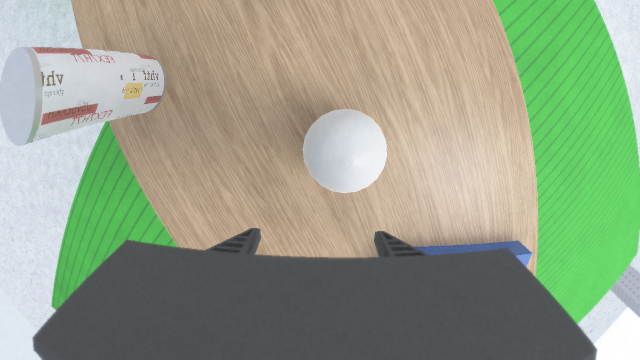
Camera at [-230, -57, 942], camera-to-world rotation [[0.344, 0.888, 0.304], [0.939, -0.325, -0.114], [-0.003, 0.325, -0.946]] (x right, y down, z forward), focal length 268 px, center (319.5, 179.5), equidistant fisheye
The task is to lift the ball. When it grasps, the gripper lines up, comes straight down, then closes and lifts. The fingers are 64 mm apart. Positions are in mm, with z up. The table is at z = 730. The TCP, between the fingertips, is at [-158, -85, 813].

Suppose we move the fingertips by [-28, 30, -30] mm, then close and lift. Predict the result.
It slips out of the fingers as they lift.
